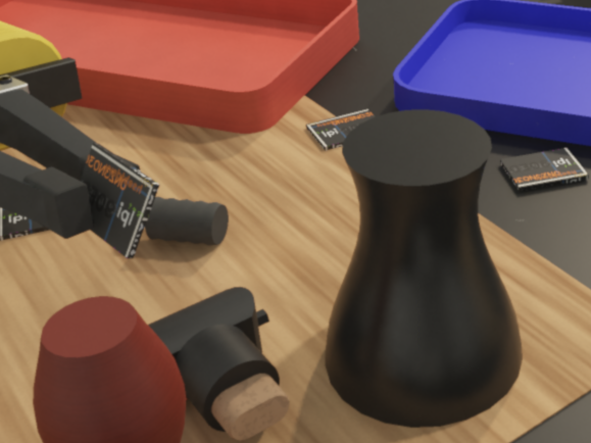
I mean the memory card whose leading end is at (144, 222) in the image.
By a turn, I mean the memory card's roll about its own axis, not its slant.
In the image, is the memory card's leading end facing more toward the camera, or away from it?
toward
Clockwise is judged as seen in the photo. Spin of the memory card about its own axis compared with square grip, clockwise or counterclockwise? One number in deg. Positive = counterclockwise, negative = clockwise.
-25.9
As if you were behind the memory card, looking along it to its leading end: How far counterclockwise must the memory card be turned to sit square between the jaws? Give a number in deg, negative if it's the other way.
-25.9
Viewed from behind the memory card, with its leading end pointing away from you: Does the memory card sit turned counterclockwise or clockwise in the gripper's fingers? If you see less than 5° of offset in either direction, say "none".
counterclockwise
